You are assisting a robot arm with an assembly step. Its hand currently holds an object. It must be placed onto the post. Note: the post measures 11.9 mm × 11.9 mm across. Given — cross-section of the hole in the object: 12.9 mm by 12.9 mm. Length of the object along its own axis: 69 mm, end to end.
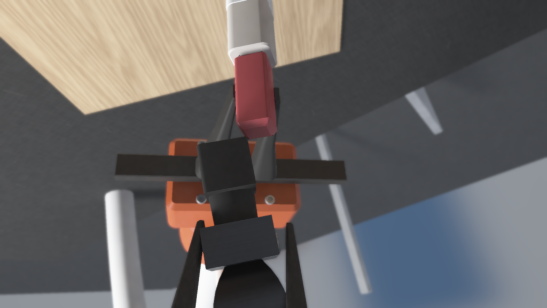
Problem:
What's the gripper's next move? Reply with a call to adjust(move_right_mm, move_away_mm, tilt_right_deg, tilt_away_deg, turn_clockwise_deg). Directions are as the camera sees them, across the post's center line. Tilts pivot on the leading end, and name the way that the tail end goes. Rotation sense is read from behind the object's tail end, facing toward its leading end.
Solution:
adjust(11.9, -3.3, -8, -7, -15)
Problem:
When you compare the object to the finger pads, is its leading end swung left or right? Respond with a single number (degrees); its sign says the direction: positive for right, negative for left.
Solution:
-13
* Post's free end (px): (257, 132)
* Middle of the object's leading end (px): (223, 148)
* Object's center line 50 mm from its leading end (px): (249, 298)
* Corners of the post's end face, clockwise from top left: (241, 129), (267, 124), (273, 136), (248, 140)
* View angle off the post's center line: 63 degrees
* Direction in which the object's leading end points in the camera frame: [-0.20, -0.94, 0.28]
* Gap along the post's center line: 3.7 mm
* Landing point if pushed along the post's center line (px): (223, 138)
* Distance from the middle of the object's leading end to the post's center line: 12.4 mm
